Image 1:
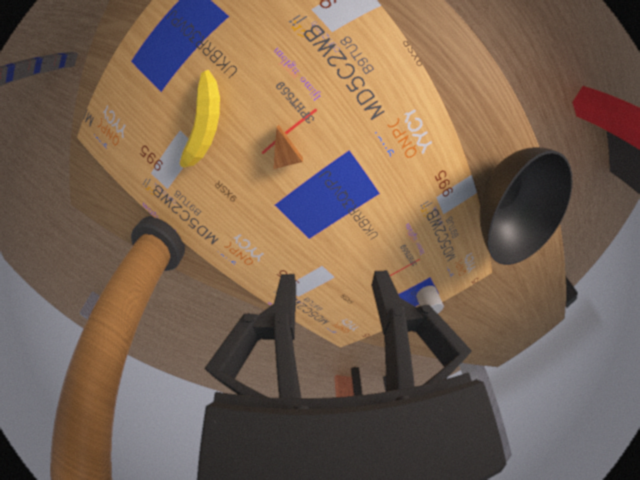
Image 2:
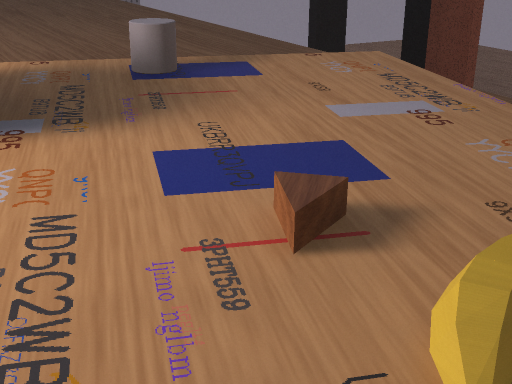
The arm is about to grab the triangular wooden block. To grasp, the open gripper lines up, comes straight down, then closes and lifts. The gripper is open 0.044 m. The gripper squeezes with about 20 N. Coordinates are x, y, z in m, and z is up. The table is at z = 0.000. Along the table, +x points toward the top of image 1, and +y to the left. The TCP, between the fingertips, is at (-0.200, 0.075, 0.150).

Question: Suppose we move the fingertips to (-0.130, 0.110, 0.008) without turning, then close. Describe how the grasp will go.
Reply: The fingers miss it, and close on air.
